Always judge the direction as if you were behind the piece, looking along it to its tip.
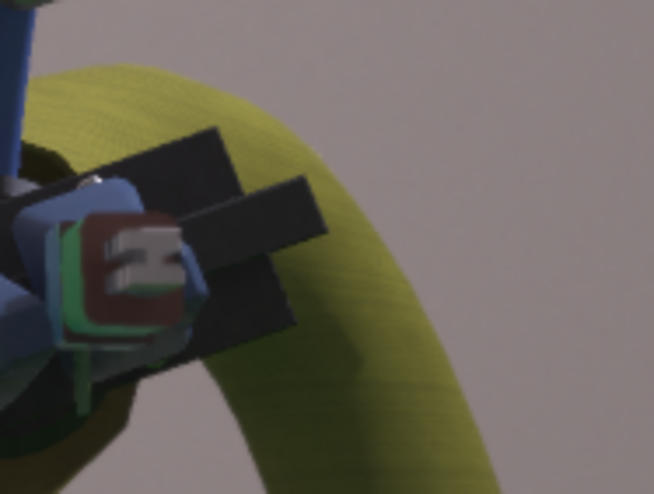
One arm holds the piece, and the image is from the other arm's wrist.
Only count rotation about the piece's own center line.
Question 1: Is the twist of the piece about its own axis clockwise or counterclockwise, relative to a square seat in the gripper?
counterclockwise

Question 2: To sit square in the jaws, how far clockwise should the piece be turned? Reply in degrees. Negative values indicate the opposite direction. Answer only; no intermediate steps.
19
